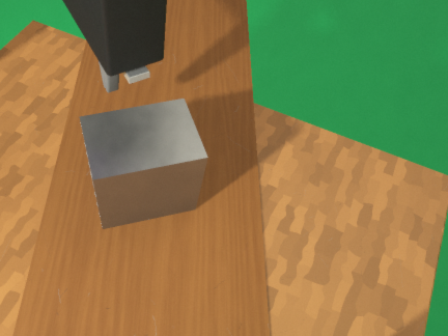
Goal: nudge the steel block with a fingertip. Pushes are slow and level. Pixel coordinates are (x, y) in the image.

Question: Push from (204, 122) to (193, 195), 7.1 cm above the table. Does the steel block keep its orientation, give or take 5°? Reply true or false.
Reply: false
